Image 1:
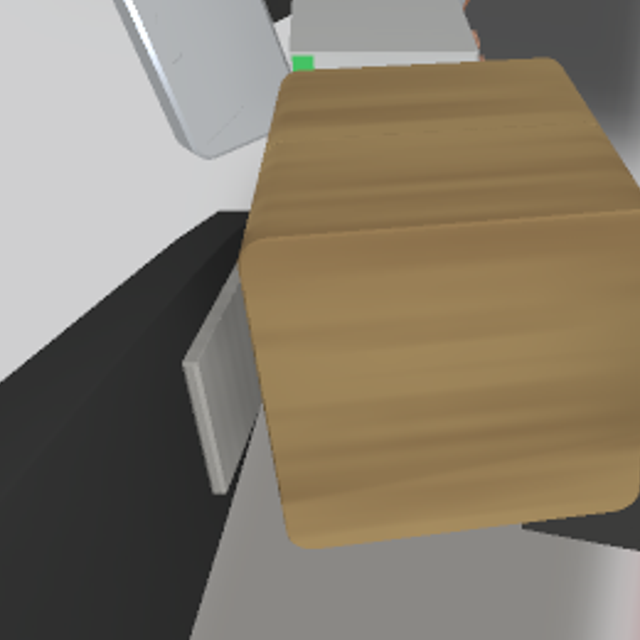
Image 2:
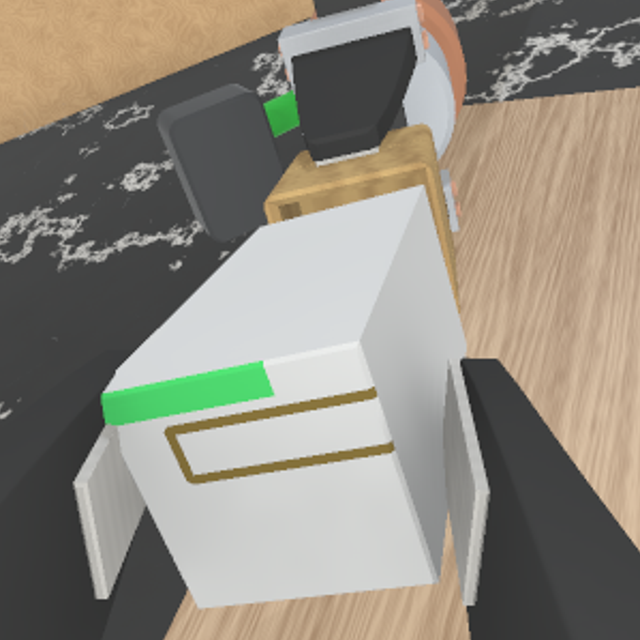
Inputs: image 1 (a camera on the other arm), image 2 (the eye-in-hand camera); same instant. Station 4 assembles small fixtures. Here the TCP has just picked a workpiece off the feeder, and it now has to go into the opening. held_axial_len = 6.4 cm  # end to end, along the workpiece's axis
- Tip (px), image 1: (386, 136)
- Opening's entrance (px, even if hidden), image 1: (431, 191)
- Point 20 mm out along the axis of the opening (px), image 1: (422, 137)
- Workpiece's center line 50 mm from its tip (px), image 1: (372, 32)
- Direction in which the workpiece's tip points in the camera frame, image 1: [0.19, 0.55, -0.81]
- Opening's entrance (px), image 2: (364, 261)
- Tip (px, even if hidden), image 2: (364, 286)
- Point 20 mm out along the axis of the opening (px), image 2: (356, 295)
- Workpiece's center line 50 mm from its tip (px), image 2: (299, 427)
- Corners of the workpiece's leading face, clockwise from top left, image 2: (263, 228), (422, 186), (463, 342), (315, 371)
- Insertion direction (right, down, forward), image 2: [0.08, -0.46, 0.89]
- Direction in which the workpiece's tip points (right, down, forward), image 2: [0.17, -0.44, 0.88]
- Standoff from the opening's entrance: 31.1 mm
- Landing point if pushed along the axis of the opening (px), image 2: (375, 233)
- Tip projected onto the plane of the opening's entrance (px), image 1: (392, 218)

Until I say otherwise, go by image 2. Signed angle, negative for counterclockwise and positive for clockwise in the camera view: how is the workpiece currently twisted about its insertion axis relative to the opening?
-4°

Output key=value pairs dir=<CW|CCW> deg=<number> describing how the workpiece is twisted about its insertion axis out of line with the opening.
dir=CCW deg=4

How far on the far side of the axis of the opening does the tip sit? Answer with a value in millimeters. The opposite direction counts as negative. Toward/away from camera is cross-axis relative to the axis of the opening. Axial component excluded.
-7.0

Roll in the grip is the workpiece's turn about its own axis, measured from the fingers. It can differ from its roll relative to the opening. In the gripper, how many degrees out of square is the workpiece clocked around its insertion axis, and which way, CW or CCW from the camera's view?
18° CCW

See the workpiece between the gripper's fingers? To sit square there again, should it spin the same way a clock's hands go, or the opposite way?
It should spin the same way as a clock's hands, by 18°.

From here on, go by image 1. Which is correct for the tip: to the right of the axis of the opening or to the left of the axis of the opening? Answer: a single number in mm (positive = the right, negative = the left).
-6.0

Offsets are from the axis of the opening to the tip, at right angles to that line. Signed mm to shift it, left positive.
-6.0 mm
